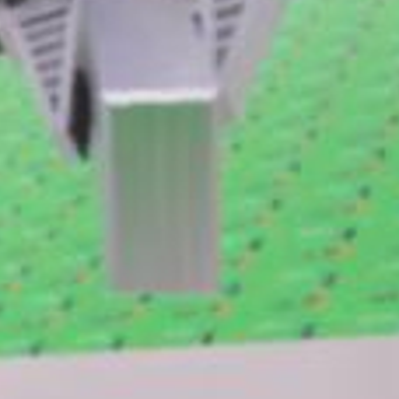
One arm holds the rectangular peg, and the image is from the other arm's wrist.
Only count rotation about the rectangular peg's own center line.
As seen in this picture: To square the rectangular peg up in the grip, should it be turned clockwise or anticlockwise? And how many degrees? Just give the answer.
anticlockwise, 19°

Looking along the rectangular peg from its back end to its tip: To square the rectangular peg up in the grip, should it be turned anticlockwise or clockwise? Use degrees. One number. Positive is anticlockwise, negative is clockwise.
-19

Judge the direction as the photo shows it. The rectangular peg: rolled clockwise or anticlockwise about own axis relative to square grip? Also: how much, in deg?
clockwise, 19°
